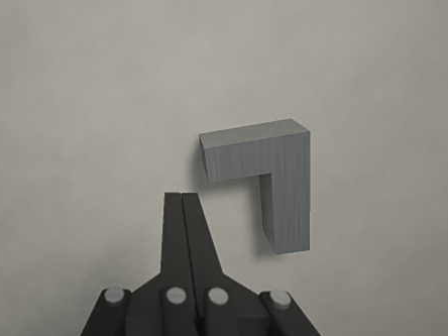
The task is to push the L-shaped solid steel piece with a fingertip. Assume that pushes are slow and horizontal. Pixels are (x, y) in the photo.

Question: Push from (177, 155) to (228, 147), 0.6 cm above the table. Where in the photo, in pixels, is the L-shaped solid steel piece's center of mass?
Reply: (268, 177)

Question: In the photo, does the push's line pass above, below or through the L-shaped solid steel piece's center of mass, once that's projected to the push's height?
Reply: Above it

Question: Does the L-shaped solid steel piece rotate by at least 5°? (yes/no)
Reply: yes
